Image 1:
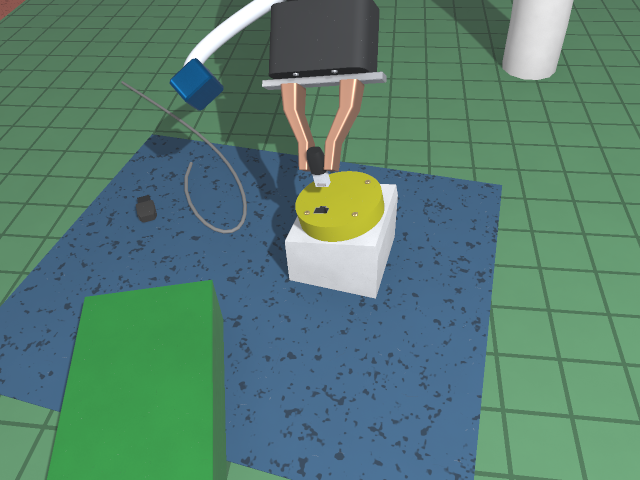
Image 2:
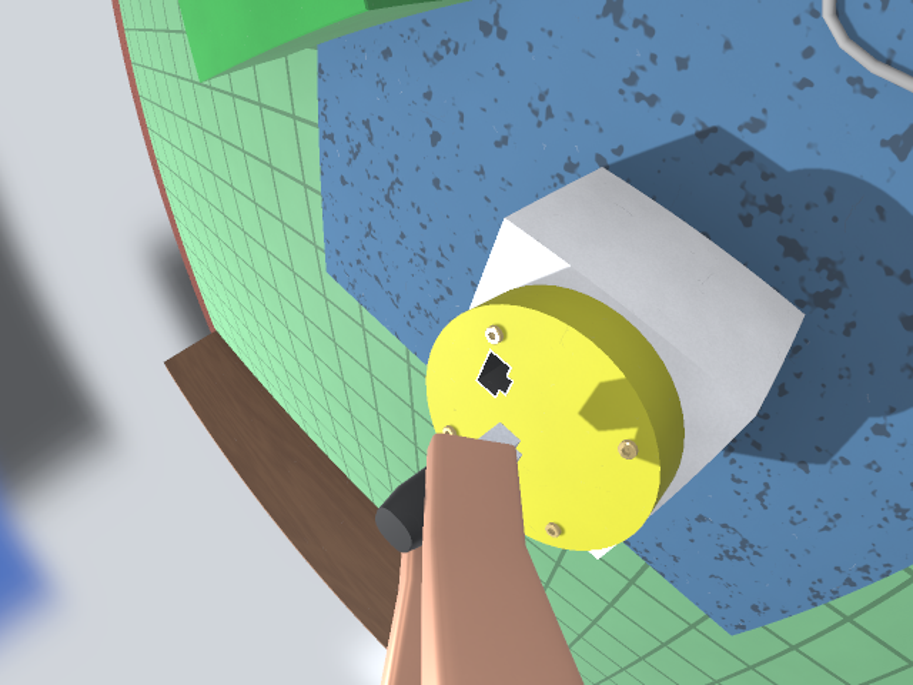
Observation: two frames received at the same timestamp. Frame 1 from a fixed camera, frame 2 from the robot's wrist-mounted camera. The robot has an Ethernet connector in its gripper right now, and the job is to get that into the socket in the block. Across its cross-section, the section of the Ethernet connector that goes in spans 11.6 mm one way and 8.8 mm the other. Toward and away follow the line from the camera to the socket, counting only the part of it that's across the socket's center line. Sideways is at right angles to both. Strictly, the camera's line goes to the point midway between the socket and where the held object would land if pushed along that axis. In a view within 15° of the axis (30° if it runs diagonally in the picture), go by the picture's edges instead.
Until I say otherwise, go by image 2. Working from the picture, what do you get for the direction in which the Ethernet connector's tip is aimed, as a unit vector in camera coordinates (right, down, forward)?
[0.66, -0.37, 0.65]

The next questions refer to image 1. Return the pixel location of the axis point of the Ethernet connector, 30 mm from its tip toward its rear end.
(315, 156)

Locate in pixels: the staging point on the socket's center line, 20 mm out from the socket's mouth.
(315, 192)

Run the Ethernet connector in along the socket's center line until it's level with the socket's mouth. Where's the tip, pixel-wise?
(327, 198)

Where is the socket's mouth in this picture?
(321, 210)

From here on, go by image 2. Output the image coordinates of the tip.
(502, 444)

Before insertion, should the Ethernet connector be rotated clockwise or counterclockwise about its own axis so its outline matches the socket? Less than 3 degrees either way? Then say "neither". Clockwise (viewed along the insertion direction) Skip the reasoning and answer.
neither

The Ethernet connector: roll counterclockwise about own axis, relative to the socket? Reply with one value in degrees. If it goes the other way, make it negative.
0

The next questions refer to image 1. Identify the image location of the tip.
(323, 184)

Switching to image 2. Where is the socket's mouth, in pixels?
(493, 374)

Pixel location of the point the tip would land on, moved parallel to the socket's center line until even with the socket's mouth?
(538, 415)

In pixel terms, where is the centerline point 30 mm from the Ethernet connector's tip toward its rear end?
(413, 514)

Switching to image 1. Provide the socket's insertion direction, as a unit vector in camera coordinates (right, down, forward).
[0.22, 0.73, 0.65]

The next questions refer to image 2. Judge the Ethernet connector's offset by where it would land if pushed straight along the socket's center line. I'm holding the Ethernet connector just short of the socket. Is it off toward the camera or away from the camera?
It's off toward the camera.

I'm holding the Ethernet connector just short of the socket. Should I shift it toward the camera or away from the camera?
I should shift it away from the camera.

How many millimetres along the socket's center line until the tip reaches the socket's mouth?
15.3 mm
